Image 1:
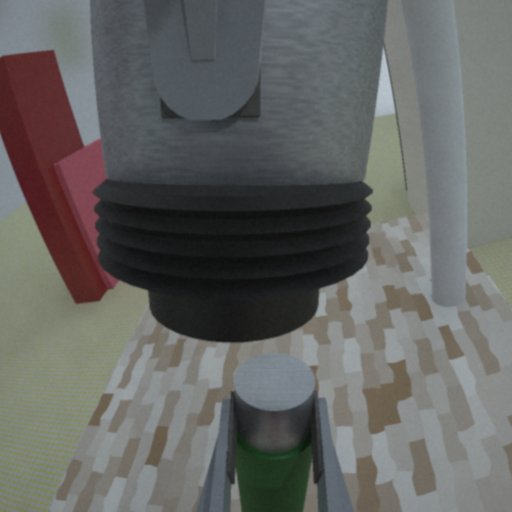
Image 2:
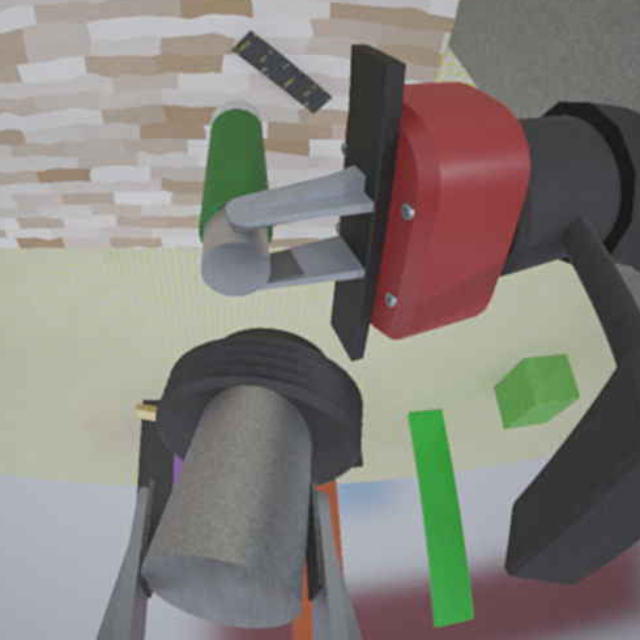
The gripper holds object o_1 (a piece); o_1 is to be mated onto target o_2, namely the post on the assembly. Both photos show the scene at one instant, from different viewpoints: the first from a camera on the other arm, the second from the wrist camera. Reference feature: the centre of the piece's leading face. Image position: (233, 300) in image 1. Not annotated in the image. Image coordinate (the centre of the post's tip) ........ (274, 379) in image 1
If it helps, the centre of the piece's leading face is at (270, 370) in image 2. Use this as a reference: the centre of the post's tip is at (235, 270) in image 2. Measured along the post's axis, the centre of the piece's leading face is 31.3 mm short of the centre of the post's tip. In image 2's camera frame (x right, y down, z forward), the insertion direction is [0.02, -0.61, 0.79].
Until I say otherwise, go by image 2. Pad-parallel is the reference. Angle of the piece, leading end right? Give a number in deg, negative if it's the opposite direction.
11

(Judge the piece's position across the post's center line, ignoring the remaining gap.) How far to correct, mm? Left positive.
9.0 mm

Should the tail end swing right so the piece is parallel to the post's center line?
yes

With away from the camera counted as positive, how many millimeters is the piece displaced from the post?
8.0 mm

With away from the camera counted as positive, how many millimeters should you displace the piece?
-8.0 mm

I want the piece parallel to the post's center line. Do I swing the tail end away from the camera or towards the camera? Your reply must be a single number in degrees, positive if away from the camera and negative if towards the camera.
1
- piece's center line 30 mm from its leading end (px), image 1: (233, 139)
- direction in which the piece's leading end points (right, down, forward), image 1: [-0.01, 0.98, 0.21]
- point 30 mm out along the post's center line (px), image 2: (234, 346)
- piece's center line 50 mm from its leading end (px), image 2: (232, 553)
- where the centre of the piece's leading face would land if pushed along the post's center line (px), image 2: (265, 290)
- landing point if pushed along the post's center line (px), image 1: (240, 406)

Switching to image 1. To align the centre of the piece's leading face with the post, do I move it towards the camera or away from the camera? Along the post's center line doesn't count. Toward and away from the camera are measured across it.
away

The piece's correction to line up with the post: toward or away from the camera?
Away

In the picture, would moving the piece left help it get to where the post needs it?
No

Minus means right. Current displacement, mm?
8.4 mm
